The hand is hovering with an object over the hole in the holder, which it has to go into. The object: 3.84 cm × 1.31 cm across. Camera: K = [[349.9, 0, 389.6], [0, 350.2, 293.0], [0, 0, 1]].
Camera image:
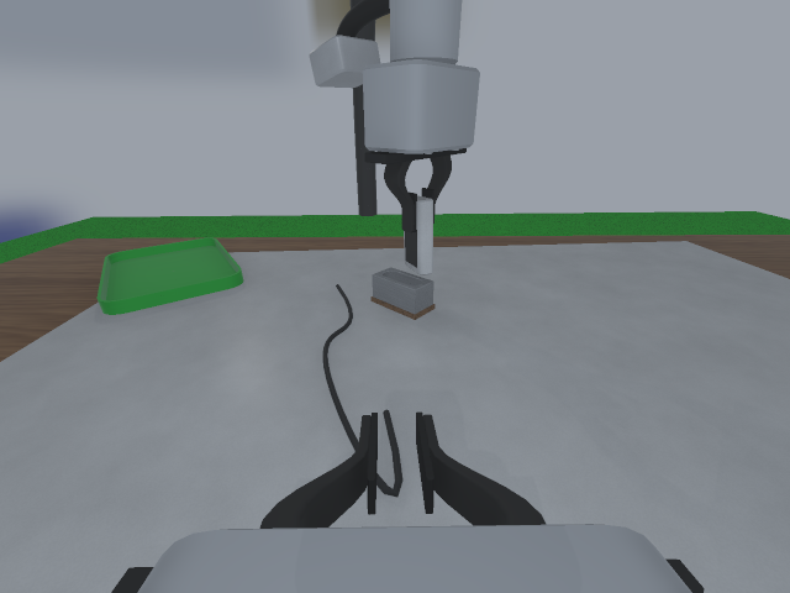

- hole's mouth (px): (402, 277)
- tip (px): (418, 268)
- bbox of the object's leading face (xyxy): [406, 263, 431, 275]
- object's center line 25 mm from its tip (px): (417, 240)
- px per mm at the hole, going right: 1.2
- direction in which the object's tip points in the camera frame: [0.04, 0.93, 0.37]
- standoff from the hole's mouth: 4 mm
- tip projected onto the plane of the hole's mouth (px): (418, 273)
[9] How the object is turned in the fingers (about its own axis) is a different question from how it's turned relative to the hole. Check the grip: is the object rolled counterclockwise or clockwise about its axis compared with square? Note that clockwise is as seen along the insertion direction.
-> clockwise
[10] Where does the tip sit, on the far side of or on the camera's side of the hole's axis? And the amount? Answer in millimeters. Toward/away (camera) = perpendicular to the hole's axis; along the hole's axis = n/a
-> Unclear from this view: somewhere between 2 mm to the far side and 14 mm to the far side. I'd look again from closer, or from another side.
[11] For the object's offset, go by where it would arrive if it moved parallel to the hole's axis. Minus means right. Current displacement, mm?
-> -14 mm
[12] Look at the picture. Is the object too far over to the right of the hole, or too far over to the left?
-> right
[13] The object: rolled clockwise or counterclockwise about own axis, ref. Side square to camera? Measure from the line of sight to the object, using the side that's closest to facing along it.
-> counterclockwise
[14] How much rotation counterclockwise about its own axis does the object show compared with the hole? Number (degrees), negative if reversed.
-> -25
